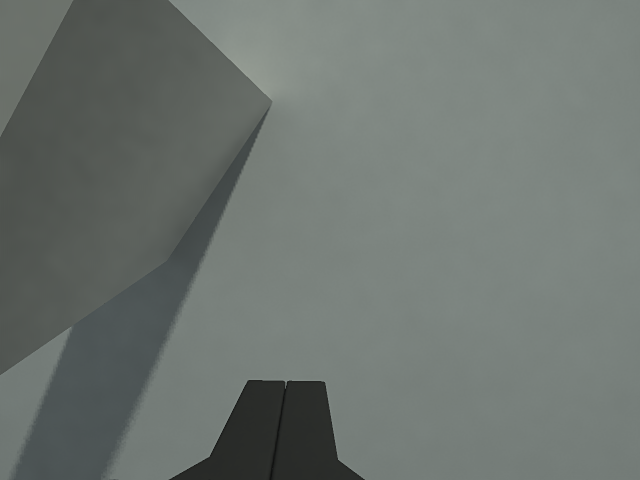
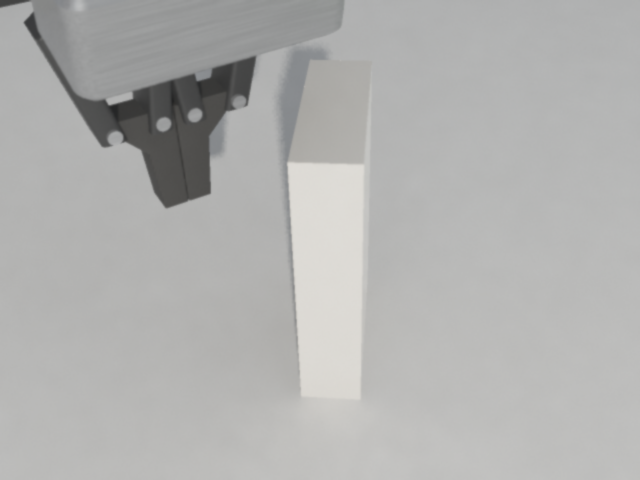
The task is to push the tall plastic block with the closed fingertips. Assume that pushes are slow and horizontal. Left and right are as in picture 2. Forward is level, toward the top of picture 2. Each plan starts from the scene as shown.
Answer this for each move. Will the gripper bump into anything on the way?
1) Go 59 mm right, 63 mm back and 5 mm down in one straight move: Yes.
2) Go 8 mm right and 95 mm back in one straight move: No.
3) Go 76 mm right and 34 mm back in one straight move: Yes.
